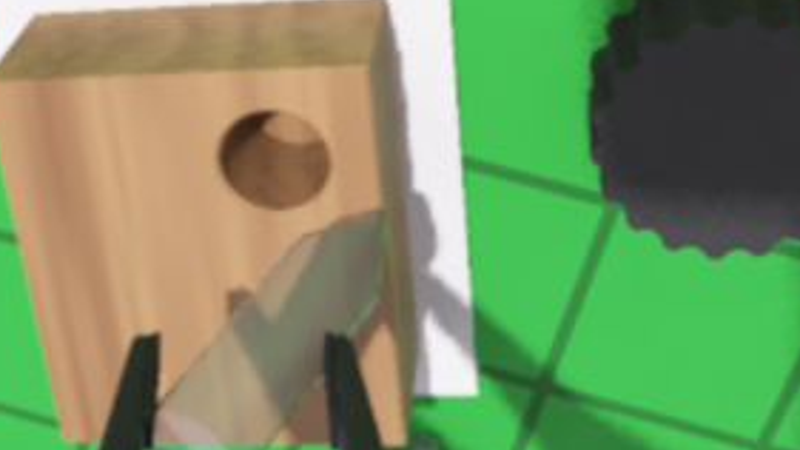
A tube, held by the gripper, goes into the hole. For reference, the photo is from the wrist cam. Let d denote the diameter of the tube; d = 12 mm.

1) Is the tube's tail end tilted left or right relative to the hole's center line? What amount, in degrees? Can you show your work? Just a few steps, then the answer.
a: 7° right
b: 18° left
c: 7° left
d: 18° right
Tip at [374, 223]
30 mm back along its center line: [252, 376]
If it were straight, that would be at [345, 366]
The difference has a component of 86.4 px left
At about 9.31 px/mm, that's 86.4 / 9.31 = 9.3 mm
Its tail end leans asin(9.3 / 30) = 18° that way, so its tip points right
Answer: b
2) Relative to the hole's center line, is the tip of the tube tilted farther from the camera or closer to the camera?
closer
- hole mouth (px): [273, 163]
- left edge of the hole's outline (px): [219, 149]
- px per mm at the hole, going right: 7.9
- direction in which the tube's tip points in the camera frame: [0.51, -0.53, 0.68]
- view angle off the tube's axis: 46°
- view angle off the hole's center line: 30°
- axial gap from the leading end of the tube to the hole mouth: 7.1 mm
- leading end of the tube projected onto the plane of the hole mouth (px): [380, 195]
